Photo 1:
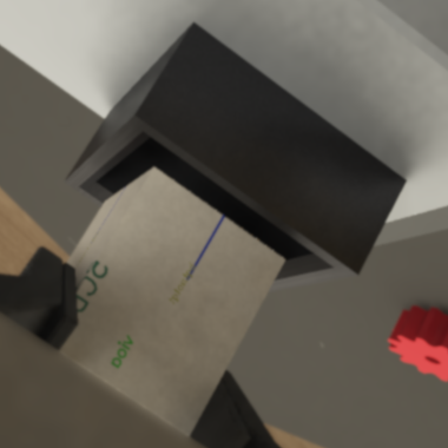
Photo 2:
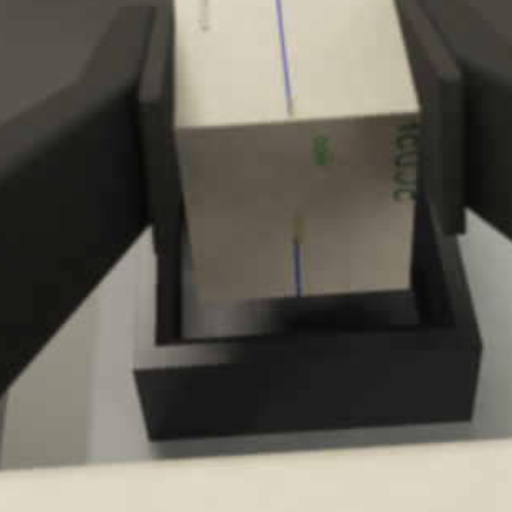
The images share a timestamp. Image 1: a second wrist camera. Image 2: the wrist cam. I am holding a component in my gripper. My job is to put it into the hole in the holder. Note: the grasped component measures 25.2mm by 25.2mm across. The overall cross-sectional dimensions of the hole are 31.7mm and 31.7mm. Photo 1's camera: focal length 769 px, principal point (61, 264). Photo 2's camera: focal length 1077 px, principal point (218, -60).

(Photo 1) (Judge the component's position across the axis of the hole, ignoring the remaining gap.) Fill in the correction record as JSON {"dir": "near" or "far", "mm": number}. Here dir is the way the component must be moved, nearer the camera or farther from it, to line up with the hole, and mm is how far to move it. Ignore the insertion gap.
{"dir": "far", "mm": 0.7}
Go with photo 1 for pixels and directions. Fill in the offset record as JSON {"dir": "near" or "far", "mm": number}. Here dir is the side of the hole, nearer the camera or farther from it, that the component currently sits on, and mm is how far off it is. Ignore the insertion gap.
{"dir": "near", "mm": 0.7}
